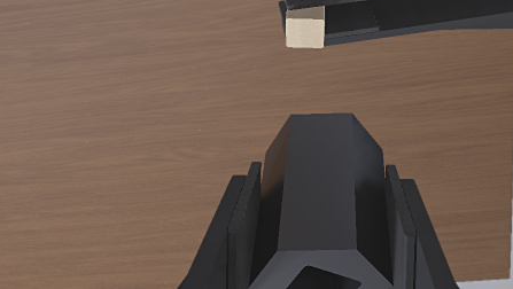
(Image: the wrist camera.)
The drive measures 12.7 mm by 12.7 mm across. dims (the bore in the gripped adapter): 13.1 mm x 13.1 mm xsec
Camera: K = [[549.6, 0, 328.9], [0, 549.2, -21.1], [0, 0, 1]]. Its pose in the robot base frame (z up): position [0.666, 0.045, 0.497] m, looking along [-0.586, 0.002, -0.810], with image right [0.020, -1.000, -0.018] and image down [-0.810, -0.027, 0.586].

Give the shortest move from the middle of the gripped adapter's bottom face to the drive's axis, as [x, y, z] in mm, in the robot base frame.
[0.7, 7.6, 0.0]

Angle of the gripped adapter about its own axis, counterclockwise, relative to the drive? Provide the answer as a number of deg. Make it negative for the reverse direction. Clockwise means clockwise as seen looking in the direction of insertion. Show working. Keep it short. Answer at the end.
Across its leading end, its midline runs from [277, 132] to [368, 166]
Matched to the drive, that would run from [273, 148] to [374, 151]
So it's rolled about 26° clockwise
So: -26

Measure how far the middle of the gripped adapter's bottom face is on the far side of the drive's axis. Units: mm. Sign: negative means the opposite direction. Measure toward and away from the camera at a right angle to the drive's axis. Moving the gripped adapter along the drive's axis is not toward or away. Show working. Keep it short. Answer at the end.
Leading end at [324, 149], drive at [304, 33]
Gap along the axis ≈ 45.7 mm
Pushed straight on, it lands at [327, 35]
Its miss has a component of 1.0 px away from the camera
Scale that way ≈ 2.25 px/mm
Offset = 1.0 / 2.25 = 0.4 mm
So: +0.4

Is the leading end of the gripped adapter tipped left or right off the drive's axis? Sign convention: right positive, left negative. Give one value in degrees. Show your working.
Leading end at [324, 149]
30 mm back along its center line: [321, 255]
If it were straight, that would be at [320, 262]
The difference has a component of 0.4 px right
At about 4.51 px/mm, that's 0.4 / 4.51 = 0.1 mm
Its rear end leans asin(0.1 / 30) = 0° that way
So: 0

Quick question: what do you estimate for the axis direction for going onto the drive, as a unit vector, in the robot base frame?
[0.00, 0.00, -1.00]

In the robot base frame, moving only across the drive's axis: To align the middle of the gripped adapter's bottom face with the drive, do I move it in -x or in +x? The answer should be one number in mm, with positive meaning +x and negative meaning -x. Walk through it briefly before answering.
Move right ≈ -7.6 mm, along [-0.04, -1.00, 0.00]
Move away from the camera ≈ -0.5 mm, along [-1.00, 0.04, 0.00]
x: -7.6 × -0.04 + -0.5 × -1.0 = 0.8 mm
So: +0.8

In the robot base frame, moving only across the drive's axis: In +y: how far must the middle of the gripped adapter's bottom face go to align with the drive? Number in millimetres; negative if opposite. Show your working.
Move right ≈ -7.6 mm, along [-0.04, -1.00, 0.00]
Move away from the camera ≈ -0.5 mm, along [-1.00, 0.04, 0.00]
y: -7.6 × -1.0 + -0.5 × 0.04 = 7.6 mm
So: +7.6

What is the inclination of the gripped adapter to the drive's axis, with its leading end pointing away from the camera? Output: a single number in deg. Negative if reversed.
+5

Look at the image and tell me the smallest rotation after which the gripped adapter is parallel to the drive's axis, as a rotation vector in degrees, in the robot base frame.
[0, -5, 0]
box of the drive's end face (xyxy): [285, 18, 324, 48]
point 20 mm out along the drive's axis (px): [301, 77]
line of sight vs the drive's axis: 41 deg
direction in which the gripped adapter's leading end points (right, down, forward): [0.01, -0.51, 0.86]
